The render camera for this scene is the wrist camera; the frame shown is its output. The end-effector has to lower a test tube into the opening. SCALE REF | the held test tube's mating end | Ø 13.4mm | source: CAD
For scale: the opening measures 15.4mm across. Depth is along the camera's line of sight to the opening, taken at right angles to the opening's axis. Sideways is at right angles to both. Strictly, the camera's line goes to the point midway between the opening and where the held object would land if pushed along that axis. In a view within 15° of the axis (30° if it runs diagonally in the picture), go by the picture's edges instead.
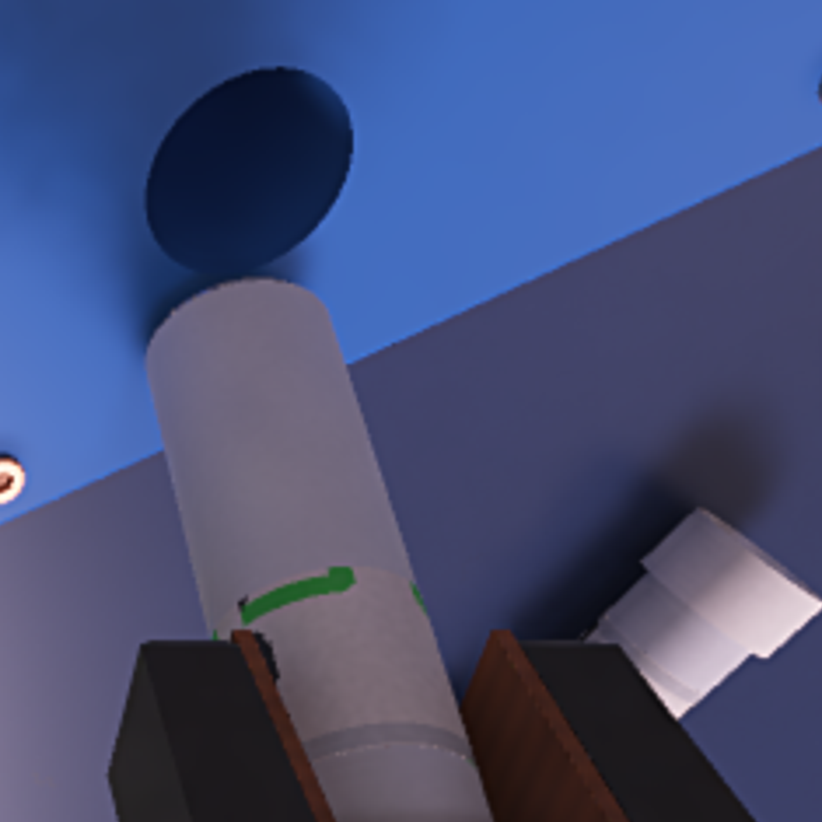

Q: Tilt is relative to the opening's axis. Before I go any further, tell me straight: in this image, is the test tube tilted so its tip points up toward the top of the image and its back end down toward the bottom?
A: Yes
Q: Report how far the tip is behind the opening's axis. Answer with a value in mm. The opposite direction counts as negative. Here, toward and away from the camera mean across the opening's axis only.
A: 8
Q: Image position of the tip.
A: x=234, y=337
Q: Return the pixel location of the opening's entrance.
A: x=249, y=174
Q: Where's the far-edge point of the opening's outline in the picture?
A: x=309, y=235
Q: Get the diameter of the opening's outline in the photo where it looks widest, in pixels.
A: 235 px
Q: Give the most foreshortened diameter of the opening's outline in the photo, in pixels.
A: 175 px
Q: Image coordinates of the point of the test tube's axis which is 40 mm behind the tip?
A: x=362, y=795
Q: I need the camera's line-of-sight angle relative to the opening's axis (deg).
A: 35 degrees
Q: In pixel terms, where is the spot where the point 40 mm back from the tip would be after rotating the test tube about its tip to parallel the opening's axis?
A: x=528, y=647
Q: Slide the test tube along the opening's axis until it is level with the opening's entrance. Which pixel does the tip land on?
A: x=222, y=324
